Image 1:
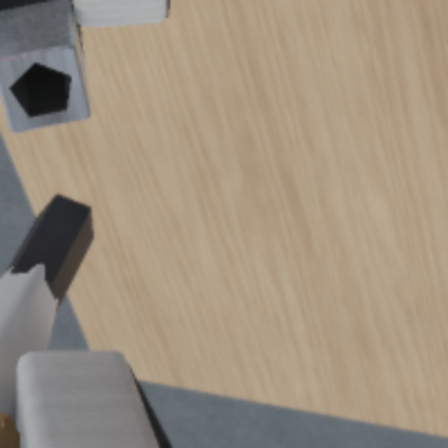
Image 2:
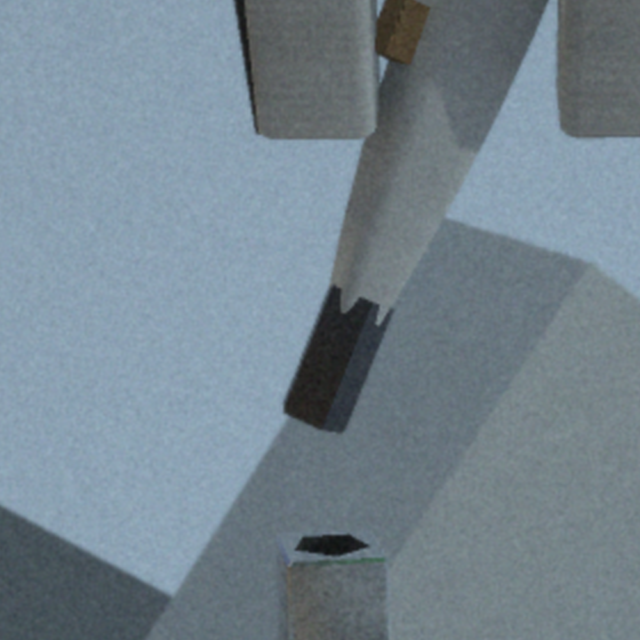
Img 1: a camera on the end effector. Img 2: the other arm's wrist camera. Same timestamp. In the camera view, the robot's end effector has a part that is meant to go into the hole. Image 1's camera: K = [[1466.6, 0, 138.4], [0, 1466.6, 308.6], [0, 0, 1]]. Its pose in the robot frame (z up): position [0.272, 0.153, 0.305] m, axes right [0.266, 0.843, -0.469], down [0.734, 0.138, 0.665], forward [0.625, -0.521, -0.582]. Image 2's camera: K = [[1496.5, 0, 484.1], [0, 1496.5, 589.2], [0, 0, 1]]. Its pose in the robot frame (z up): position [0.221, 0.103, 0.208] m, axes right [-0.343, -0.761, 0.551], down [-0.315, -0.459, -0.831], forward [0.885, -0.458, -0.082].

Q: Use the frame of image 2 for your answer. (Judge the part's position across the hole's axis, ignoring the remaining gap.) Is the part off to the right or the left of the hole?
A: It's off to the left.
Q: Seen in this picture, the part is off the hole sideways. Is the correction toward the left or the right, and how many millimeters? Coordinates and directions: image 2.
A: Toward the right, 2.0 mm
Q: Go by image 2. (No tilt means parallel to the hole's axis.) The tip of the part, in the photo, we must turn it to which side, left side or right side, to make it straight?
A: right
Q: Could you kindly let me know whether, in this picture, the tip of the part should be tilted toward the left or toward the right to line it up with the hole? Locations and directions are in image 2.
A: The tip should be tilted toward the right.
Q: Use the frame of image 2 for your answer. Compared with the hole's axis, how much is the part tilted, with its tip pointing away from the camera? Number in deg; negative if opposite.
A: -4
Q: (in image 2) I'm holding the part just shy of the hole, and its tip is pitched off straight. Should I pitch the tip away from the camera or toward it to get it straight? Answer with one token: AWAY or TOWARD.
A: AWAY
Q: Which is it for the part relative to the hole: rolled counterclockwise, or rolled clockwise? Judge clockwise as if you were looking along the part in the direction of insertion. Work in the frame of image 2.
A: counterclockwise
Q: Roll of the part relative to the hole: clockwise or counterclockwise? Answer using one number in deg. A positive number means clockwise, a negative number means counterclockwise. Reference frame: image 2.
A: -11
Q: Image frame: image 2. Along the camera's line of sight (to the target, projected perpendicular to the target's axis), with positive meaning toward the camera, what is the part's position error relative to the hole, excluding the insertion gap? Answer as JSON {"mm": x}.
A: {"mm": -11.6}
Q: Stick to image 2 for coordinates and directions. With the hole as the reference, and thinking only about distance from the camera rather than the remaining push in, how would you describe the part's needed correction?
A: Closer to the camera
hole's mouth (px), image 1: (42, 91)
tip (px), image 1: (69, 217)
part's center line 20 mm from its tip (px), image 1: (9, 330)
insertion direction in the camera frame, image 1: [-0.09, -0.63, 0.77]
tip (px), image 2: (309, 420)
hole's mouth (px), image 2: (331, 544)
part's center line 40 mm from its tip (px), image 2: (459, 46)
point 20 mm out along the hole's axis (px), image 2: (329, 342)
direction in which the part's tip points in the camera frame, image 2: [-0.39, 0.90, 0.20]
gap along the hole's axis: 9.9 mm
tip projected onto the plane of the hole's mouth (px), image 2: (310, 512)
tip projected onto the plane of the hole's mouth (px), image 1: (65, 171)
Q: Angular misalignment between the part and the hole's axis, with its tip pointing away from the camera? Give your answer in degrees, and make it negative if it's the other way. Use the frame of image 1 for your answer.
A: -4
